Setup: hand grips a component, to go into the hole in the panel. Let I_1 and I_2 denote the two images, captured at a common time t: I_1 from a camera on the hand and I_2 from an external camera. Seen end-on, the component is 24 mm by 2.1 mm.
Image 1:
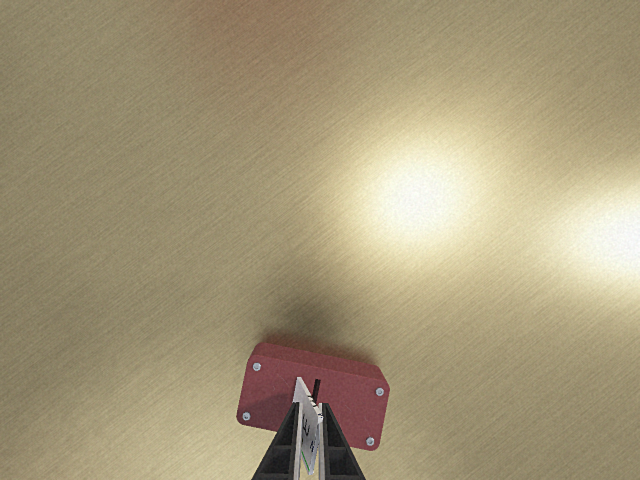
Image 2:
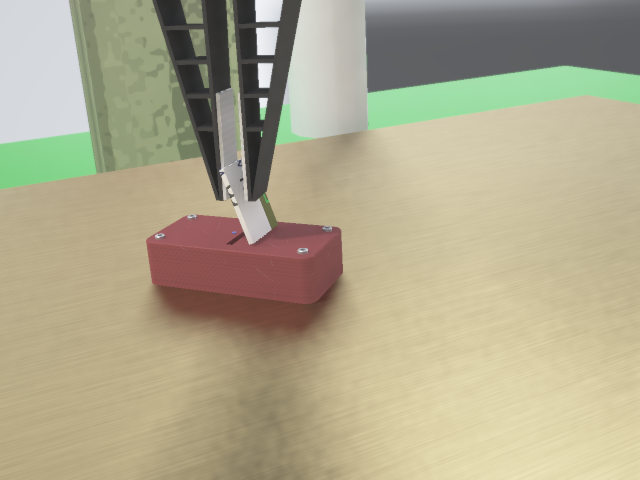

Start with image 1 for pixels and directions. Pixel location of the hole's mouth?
(313, 403)
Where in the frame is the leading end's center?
(294, 400)
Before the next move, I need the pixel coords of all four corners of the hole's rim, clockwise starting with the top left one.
(315, 378), (320, 379), (311, 427), (305, 426)
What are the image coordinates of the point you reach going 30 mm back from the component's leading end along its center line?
(314, 442)
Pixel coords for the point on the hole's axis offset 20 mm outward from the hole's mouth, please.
(313, 428)
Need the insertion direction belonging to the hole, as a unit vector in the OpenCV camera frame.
[-0.01, 0.03, 1.00]
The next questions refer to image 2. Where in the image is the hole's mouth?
(243, 234)
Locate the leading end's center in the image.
(264, 234)
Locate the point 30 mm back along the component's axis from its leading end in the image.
(236, 166)
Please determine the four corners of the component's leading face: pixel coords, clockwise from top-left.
(249, 245), (274, 226), (278, 225), (253, 243)
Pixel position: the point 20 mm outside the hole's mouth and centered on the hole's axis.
(239, 187)
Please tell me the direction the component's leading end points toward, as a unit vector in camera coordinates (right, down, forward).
[0.35, 0.91, 0.20]
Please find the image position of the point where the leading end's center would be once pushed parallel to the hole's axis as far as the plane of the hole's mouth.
(264, 236)
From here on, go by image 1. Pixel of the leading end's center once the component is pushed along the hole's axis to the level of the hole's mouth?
(294, 399)
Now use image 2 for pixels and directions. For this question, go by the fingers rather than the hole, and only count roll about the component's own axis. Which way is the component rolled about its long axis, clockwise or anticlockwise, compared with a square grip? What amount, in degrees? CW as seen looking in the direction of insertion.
clockwise, 10°
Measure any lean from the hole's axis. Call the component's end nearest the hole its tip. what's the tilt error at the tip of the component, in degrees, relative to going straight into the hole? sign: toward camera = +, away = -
+10°
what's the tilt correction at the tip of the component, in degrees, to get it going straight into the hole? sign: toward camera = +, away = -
-10°
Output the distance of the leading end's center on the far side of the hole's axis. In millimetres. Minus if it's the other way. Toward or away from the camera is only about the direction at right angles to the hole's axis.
-4.7
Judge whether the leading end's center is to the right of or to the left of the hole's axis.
right
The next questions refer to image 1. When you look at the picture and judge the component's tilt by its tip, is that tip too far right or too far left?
The tip is too far left.
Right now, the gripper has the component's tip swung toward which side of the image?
Left
